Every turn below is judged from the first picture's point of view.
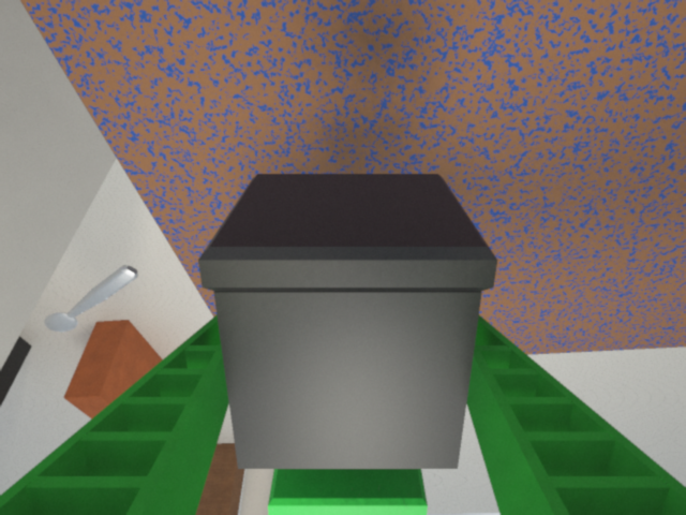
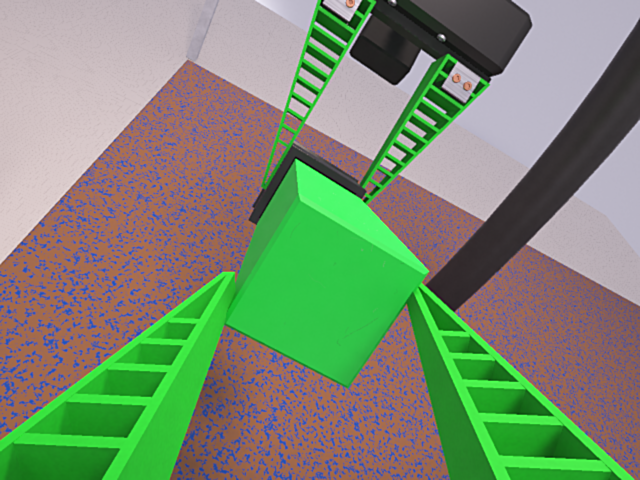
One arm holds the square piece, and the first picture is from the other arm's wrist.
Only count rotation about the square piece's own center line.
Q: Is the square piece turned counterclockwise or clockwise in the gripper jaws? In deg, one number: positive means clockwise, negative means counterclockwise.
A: -29
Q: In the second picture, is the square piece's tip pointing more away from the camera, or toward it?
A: away
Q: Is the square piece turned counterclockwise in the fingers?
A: yes
